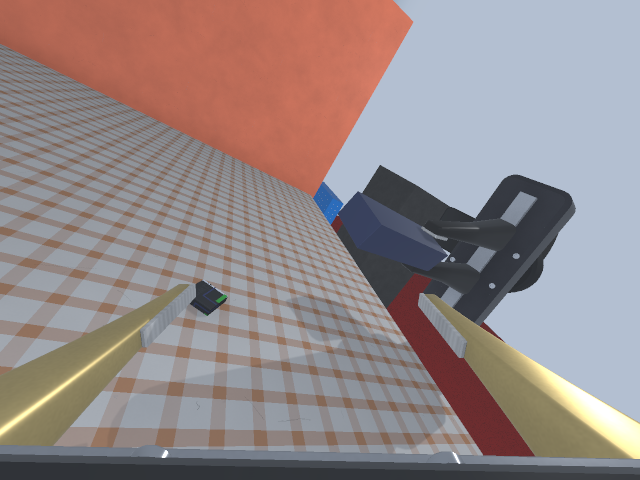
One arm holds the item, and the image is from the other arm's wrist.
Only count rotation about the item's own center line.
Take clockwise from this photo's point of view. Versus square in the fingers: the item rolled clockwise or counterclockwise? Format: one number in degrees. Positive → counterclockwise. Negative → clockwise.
-15.0

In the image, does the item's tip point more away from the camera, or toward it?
toward
